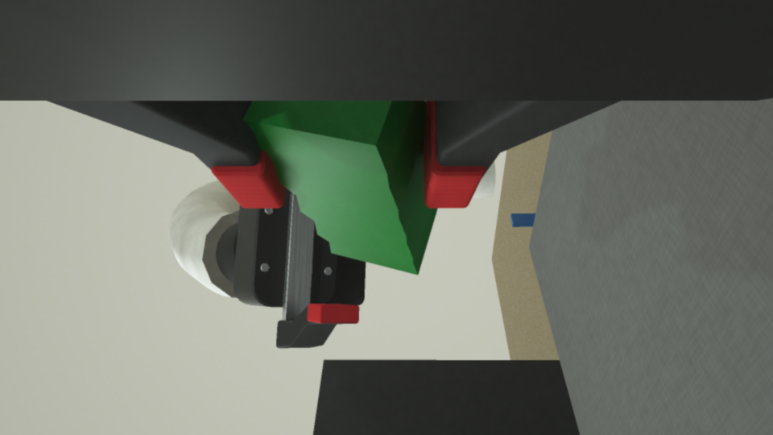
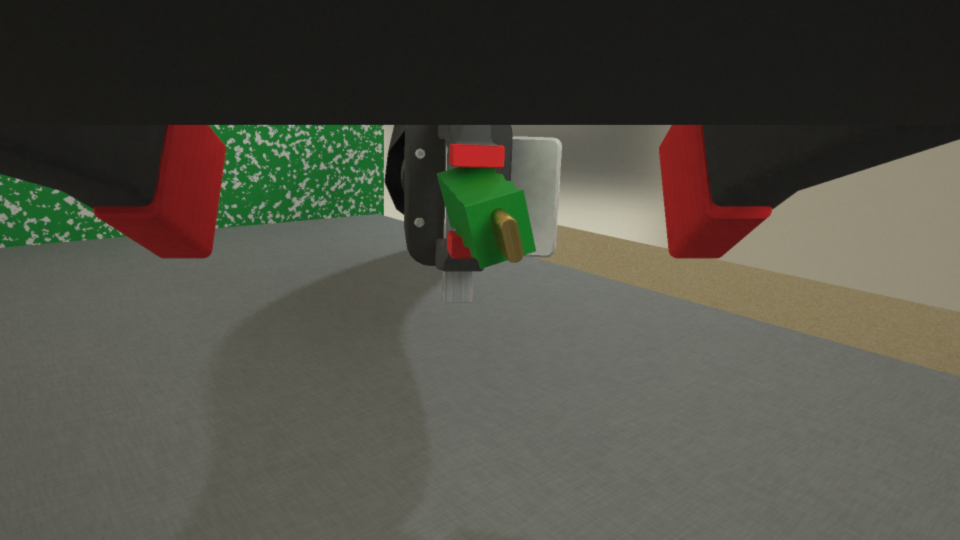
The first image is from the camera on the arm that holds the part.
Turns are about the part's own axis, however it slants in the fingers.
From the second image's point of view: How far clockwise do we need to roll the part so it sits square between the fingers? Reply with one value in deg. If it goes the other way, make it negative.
+17
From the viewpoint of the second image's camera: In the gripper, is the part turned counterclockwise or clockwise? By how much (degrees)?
17 degrees counterclockwise
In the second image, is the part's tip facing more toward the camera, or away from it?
toward
